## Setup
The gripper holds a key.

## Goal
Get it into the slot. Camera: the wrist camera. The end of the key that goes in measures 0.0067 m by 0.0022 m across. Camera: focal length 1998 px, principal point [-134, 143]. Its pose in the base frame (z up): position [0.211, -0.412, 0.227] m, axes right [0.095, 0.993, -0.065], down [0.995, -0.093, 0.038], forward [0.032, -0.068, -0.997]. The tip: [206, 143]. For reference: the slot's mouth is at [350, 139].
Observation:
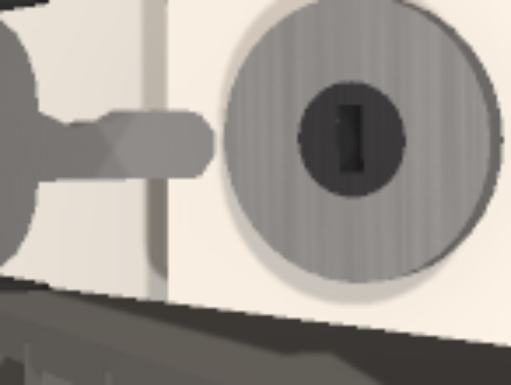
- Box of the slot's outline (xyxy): [338, 105, 363, 173]
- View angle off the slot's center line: 26.4 deg
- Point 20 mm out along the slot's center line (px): [261, 146]
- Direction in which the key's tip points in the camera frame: [0.65, 0.00, 0.76]
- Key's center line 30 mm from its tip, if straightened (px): [33, 156]
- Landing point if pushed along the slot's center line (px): [326, 134]
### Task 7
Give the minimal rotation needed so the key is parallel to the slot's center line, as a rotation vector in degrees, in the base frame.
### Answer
[0, 2, 1]
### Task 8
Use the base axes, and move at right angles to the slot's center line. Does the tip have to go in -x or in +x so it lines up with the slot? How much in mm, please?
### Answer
+x, 1 mm
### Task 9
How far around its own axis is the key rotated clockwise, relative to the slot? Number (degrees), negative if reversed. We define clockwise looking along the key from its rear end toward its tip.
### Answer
-0.6
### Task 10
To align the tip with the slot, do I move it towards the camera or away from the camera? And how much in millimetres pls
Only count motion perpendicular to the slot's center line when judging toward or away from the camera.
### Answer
Towards, 3 mm
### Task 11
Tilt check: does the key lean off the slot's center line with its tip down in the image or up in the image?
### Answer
Down
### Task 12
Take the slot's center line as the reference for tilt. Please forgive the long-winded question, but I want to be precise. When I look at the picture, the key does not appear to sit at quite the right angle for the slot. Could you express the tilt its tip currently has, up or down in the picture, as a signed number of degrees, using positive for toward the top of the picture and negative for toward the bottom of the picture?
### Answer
-2.3°
